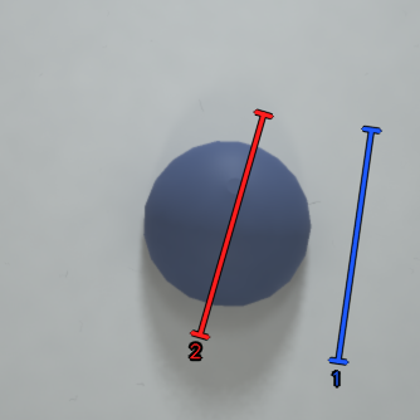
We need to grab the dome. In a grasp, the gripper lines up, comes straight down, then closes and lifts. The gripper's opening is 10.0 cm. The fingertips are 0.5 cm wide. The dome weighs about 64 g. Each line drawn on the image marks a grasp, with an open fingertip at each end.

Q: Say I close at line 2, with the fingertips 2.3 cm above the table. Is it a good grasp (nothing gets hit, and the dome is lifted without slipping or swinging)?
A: No.
